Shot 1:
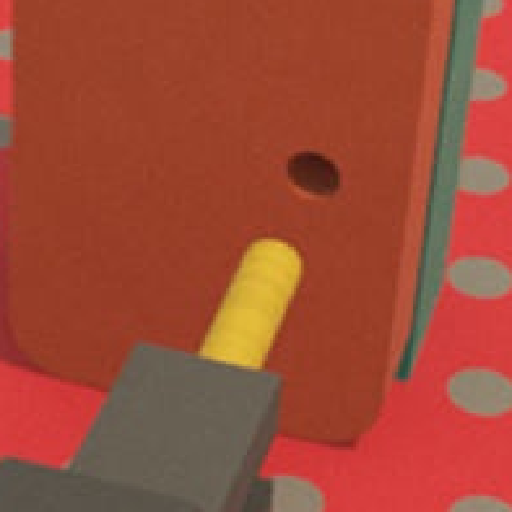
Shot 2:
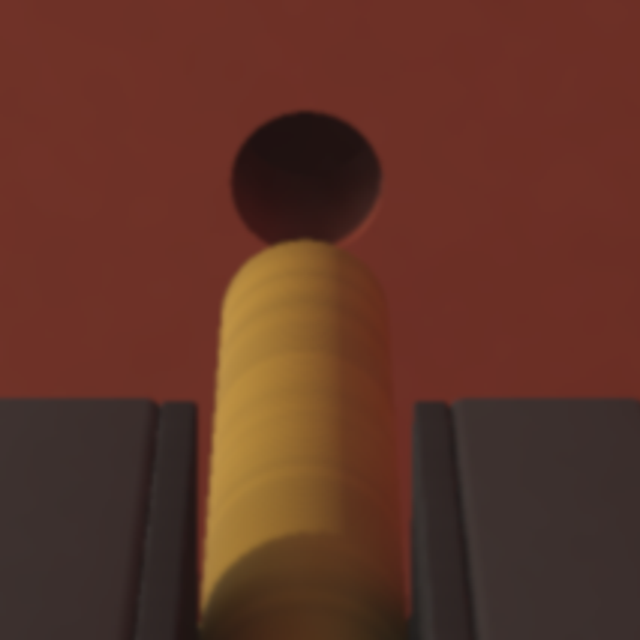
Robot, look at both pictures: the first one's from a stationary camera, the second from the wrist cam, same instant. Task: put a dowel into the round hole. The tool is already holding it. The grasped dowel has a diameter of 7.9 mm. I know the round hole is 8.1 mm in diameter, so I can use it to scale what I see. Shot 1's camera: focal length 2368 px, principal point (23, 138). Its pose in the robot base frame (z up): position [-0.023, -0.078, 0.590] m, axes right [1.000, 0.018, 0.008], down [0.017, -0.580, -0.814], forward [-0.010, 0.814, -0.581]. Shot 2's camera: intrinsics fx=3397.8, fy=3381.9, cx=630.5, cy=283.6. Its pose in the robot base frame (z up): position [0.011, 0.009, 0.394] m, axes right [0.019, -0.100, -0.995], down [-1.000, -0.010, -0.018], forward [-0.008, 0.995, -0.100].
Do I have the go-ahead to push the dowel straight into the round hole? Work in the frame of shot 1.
Yes. It's lined up and straight, so guide it straight in.
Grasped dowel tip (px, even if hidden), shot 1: (274, 261)
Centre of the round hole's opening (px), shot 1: (312, 176)
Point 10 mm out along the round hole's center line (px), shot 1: (294, 216)
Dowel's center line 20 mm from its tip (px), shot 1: (233, 353)
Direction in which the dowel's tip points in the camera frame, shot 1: [0.34, -0.54, 0.77]
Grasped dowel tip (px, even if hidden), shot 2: (305, 315)
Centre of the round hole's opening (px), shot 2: (306, 183)
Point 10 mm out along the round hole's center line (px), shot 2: (306, 244)
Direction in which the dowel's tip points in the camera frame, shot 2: [-0.09, -0.34, 0.94]
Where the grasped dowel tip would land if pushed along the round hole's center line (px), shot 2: (306, 182)
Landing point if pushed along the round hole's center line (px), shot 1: (312, 176)
